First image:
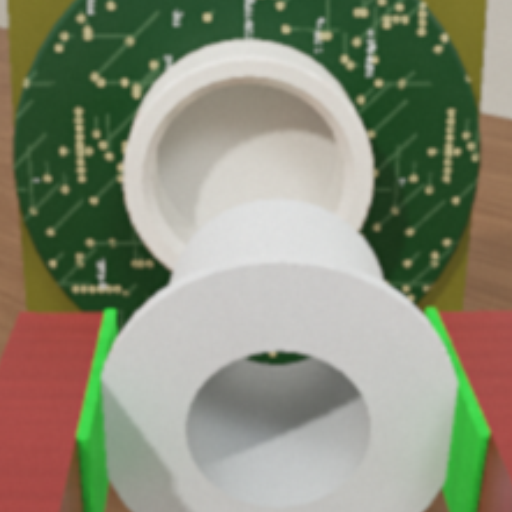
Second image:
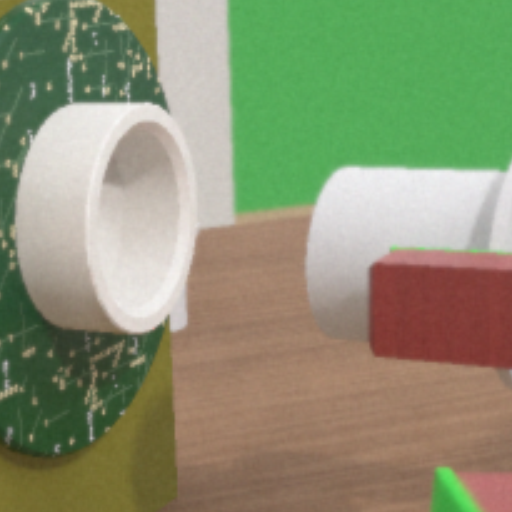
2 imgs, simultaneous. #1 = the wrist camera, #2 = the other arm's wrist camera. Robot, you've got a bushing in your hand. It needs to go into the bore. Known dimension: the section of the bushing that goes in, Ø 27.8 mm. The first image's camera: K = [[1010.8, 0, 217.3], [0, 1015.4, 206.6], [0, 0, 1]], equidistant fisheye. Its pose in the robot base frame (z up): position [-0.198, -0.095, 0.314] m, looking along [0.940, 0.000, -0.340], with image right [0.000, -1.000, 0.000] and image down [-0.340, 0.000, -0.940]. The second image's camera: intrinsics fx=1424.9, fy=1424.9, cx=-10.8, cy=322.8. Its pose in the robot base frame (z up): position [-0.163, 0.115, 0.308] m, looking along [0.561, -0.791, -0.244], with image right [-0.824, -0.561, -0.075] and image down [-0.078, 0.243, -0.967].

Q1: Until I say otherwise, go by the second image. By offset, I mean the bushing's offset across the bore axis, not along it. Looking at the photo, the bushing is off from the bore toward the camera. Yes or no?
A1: No
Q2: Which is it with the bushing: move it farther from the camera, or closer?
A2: Move it closer to the camera, 4 mm.
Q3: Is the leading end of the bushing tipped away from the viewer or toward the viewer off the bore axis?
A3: Away
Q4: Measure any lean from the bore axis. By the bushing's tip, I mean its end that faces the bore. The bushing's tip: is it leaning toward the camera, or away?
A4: away
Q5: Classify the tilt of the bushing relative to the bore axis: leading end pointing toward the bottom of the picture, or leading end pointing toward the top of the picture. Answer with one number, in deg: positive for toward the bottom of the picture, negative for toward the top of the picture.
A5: -1
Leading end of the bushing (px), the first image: (276, 301)
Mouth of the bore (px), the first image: (248, 181)
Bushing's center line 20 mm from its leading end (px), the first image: (277, 377)
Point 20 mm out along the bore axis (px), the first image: (253, 226)
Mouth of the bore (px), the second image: (146, 219)
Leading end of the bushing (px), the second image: (343, 253)
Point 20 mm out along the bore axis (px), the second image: (253, 224)
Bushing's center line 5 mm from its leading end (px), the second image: (372, 255)
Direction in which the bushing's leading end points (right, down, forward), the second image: [-0.80, -0.09, 0.60]
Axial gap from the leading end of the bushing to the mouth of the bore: 34 mm
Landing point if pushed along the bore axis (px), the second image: (155, 244)
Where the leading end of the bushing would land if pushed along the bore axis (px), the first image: (265, 209)
